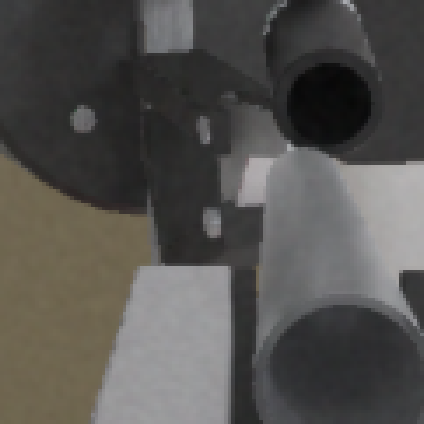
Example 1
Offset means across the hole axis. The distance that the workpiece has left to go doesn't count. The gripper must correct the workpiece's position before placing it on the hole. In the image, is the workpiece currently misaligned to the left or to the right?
To the left

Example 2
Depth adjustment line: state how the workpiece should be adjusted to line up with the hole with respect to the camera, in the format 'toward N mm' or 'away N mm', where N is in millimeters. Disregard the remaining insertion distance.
toward 8 mm

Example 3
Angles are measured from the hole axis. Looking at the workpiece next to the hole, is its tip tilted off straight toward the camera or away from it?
Its tip is tilted off away from the camera.

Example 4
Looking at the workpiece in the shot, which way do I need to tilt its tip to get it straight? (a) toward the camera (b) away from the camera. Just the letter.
a

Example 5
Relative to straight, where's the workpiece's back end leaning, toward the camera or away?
It's leaning toward the camera.
